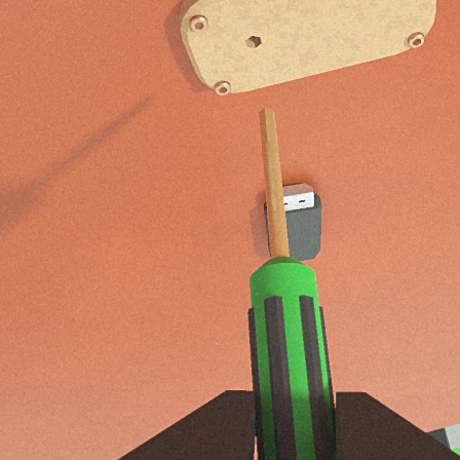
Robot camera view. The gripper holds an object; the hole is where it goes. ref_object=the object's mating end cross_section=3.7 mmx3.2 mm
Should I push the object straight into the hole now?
No. Tilt the object's rear end 5° right, pivoting on its tip. Roll it 4° clockwise, as seen from its rear end. Move the object 2.2 mm farther from the camera. Then guide it straight in.
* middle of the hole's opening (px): (253, 42)
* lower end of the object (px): (266, 112)
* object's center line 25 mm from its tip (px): (275, 205)
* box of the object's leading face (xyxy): [259, 107, 274, 117]
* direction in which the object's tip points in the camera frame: [-0.09, -0.89, 0.46]
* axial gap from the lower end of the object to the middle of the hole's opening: 24.4 mm
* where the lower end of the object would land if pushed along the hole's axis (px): (251, 35)
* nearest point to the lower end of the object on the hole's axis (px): (268, 118)
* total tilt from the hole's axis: 5°
